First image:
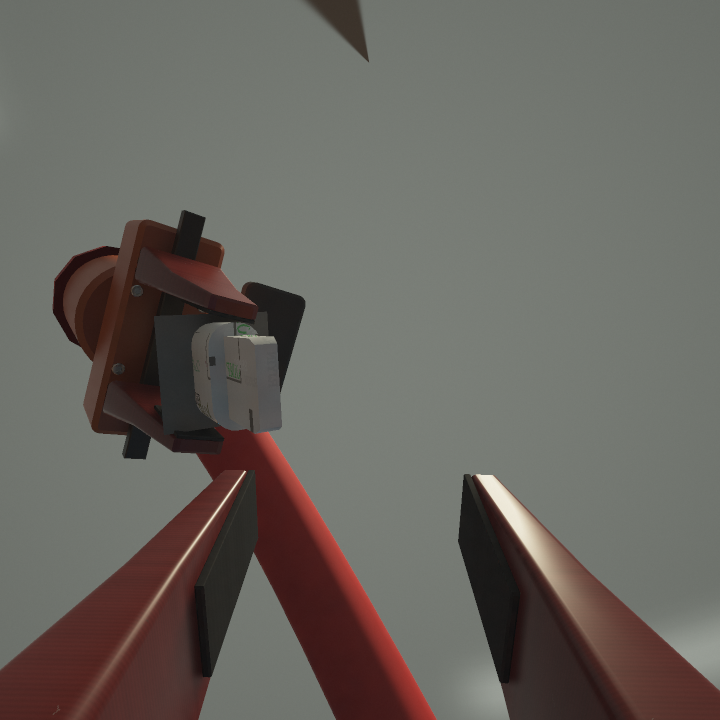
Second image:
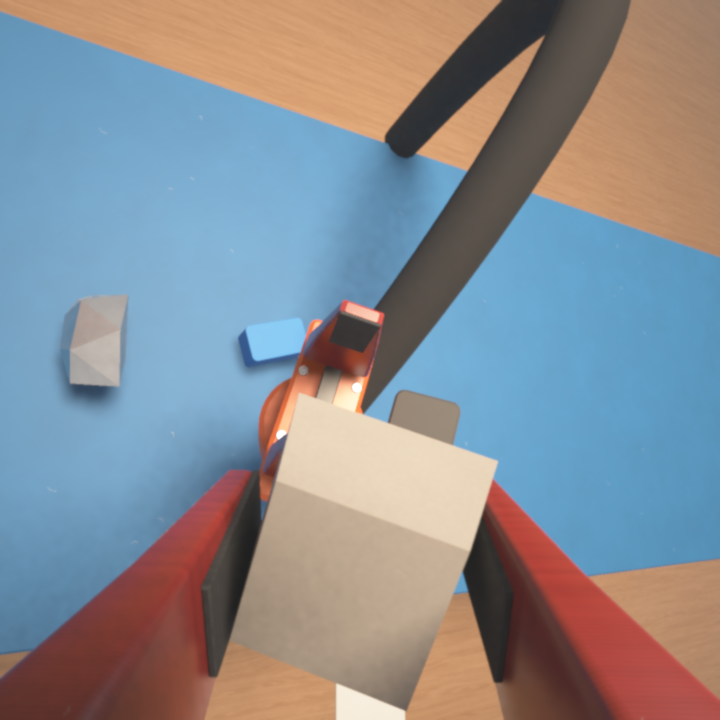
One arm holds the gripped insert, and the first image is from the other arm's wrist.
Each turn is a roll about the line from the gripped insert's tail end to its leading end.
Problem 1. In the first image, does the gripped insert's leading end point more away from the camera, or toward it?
toward
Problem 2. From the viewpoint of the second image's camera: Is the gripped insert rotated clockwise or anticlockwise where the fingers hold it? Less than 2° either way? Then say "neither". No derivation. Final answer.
clockwise
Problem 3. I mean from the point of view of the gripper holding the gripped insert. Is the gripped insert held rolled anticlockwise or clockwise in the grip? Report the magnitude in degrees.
clockwise, 16°
